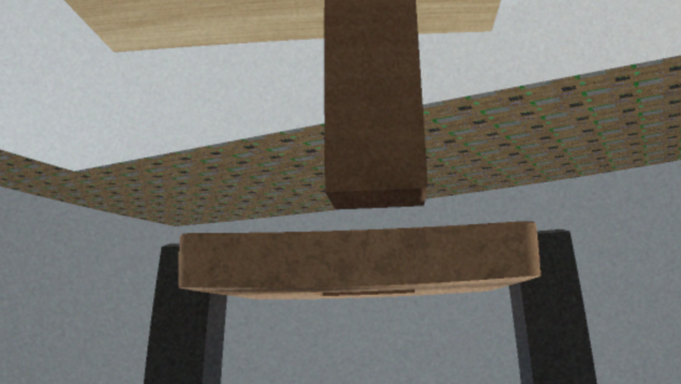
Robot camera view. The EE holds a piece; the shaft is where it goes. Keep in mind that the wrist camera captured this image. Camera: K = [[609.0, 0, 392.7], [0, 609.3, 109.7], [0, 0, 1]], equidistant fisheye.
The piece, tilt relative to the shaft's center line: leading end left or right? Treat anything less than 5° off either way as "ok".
ok
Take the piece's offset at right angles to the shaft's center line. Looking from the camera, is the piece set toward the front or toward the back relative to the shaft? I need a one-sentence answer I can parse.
It is set toward the back.
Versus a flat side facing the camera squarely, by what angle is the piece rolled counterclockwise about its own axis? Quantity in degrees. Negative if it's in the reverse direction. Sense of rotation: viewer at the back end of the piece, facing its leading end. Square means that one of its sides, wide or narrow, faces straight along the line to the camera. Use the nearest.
+3
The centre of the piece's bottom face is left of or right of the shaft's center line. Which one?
Left
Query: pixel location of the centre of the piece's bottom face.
[364, 249]
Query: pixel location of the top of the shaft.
[378, 199]
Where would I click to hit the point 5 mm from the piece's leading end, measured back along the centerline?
[365, 279]
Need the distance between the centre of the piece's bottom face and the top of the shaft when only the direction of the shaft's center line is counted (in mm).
8.0
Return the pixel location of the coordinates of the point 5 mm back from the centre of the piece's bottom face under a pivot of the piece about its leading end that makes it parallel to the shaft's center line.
[365, 279]
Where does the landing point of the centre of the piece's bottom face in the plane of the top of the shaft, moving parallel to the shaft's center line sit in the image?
[362, 202]
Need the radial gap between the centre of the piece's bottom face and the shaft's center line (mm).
3.3
